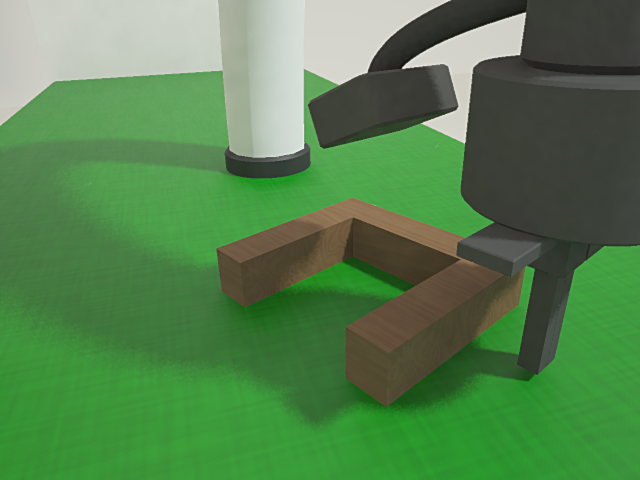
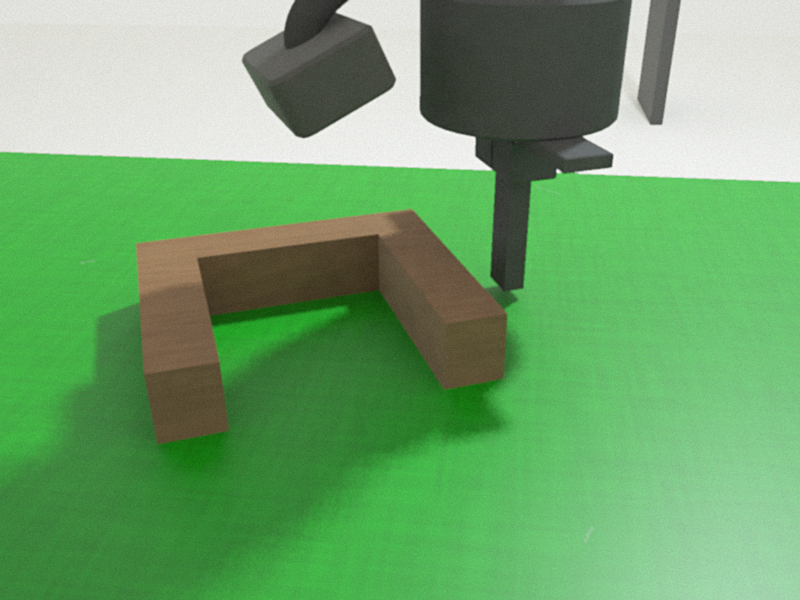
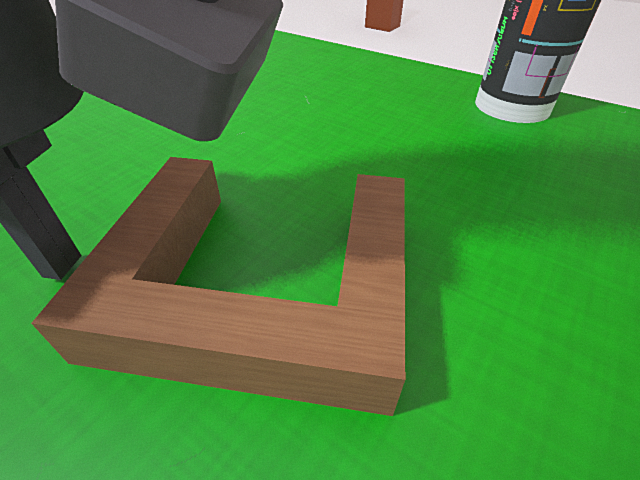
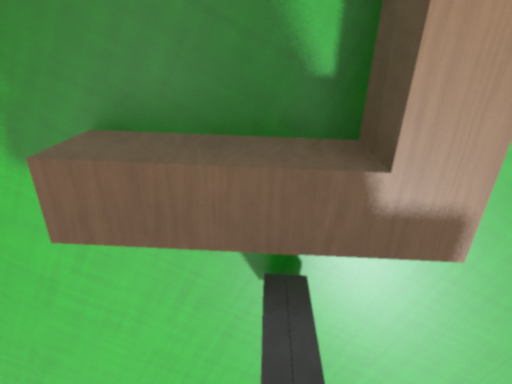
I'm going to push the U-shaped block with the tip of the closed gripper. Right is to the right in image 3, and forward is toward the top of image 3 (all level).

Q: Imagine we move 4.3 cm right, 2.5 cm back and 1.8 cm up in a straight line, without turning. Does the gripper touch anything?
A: Yes.
